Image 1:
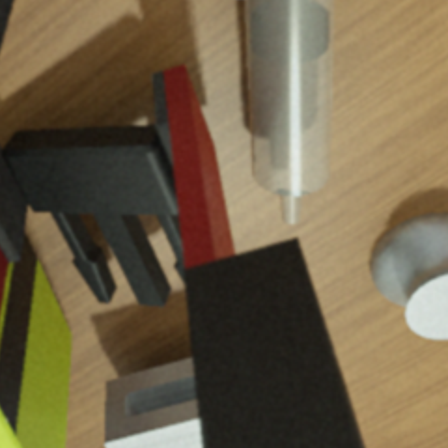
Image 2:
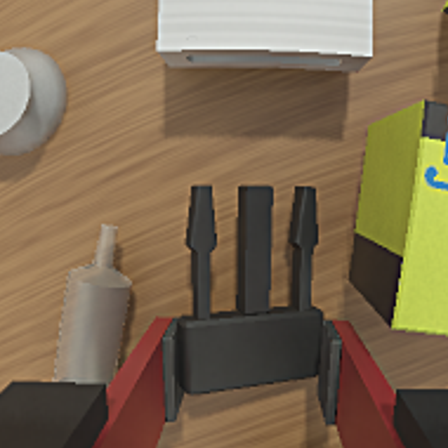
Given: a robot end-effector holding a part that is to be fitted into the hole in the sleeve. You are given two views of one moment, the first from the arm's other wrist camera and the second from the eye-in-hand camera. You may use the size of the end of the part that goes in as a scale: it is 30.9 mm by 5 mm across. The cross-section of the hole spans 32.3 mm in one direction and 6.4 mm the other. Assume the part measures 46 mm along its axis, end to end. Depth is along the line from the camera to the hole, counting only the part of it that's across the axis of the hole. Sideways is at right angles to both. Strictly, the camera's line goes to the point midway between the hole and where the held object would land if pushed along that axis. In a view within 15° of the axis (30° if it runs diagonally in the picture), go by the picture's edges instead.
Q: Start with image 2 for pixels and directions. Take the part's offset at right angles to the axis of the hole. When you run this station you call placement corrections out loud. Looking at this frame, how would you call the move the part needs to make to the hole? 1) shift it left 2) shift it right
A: 2
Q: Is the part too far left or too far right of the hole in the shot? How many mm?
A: Left, 1.2 mm
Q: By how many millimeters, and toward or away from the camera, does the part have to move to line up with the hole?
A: 3.2 mm toward the camera.
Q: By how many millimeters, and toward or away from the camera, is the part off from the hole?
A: 3.2 mm away from the camera.
